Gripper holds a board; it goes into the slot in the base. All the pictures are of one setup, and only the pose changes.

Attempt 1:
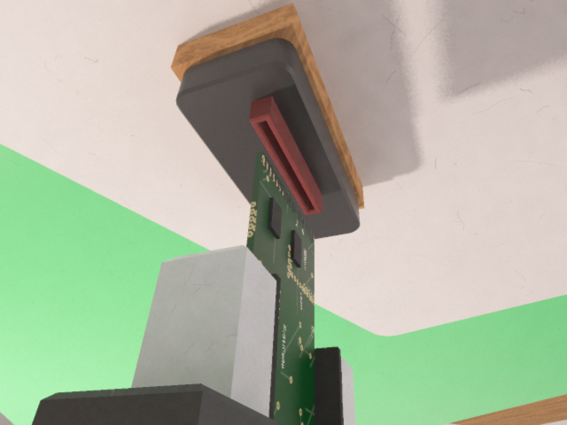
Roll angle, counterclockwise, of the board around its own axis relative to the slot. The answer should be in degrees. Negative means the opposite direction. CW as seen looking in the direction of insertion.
0
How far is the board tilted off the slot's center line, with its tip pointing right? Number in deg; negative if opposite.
0
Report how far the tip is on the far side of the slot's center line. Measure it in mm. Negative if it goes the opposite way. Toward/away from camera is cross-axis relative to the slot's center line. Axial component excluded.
0.0
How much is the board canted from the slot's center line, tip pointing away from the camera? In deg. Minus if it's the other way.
0

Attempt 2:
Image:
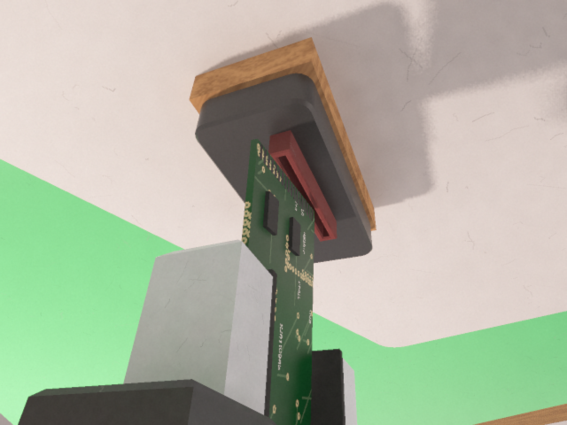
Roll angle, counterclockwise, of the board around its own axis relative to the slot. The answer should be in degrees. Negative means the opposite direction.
0
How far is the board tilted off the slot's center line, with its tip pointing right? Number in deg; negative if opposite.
0
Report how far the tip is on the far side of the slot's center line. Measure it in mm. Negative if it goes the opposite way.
-14.2
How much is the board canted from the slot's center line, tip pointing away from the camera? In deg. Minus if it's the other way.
-12

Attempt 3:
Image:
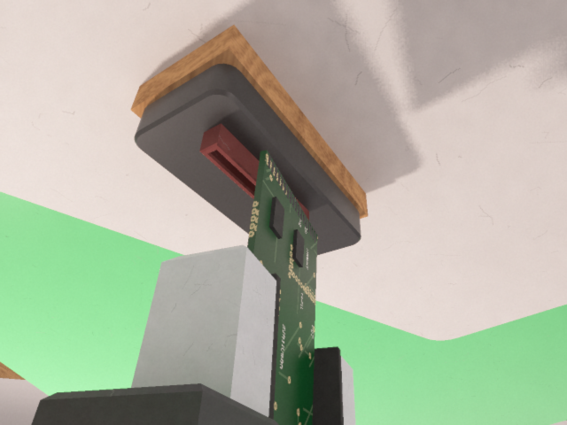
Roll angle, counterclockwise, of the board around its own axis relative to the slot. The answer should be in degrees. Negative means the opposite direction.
-12
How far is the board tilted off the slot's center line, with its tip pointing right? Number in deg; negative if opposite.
+2
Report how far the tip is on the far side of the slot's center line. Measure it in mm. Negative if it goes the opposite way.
-1.8
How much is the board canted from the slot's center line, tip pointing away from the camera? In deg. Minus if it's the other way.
-1

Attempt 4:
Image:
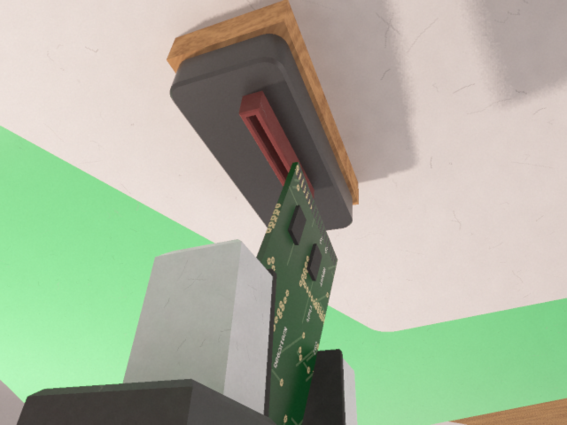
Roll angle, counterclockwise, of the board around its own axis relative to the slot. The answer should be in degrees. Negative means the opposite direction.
0
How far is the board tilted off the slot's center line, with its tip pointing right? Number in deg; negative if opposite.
+10
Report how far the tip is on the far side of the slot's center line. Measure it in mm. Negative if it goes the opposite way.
+4.4
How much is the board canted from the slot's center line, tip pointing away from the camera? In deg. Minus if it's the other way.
+7

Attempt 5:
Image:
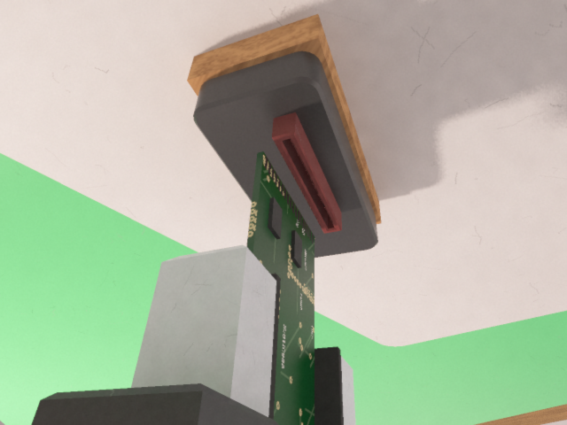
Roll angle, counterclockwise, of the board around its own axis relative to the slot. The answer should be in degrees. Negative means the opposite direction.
+1
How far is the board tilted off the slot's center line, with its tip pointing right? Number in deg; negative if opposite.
0
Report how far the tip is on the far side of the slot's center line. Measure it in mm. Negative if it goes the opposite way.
+1.4
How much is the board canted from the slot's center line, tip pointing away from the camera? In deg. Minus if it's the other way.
0

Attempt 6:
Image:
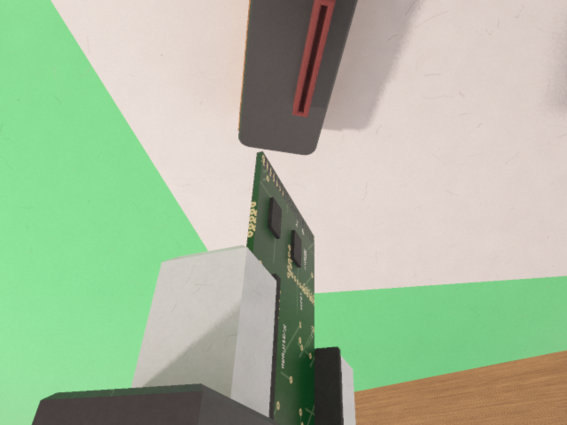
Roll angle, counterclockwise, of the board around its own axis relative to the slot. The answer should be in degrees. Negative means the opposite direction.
+30
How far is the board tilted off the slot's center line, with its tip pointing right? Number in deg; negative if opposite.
-1
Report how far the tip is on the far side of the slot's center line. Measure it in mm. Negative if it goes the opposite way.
+9.1
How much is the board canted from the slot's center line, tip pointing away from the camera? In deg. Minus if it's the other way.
-4

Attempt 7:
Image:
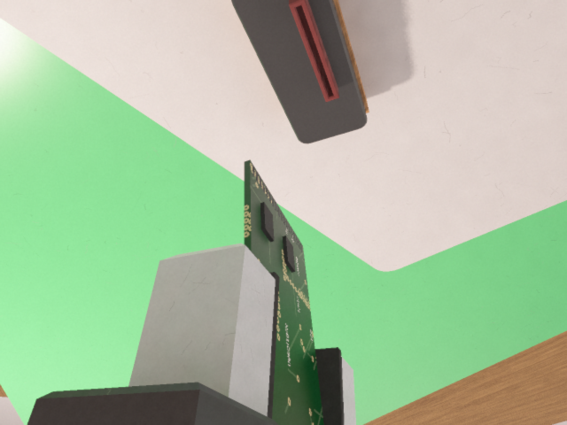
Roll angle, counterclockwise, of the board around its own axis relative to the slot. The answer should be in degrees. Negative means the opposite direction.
0
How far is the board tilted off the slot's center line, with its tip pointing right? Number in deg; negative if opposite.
-4
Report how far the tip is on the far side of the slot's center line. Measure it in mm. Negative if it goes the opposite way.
+3.9
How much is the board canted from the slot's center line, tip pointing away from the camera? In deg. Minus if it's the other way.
+3

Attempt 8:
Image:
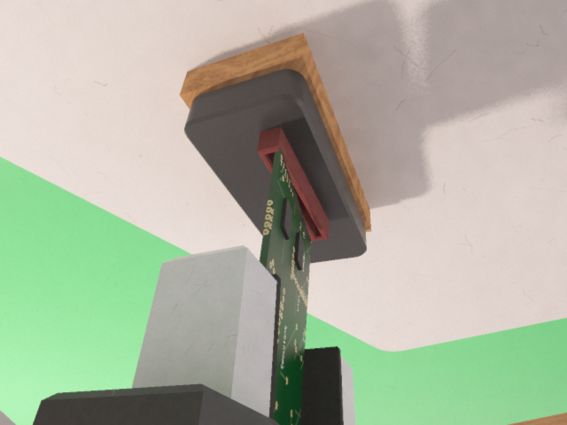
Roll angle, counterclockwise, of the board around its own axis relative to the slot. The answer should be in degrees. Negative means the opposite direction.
-8
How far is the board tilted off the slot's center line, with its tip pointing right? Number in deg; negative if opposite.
+1
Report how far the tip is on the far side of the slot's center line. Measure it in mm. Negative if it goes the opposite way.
-3.4
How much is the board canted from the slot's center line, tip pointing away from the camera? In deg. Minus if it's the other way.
0
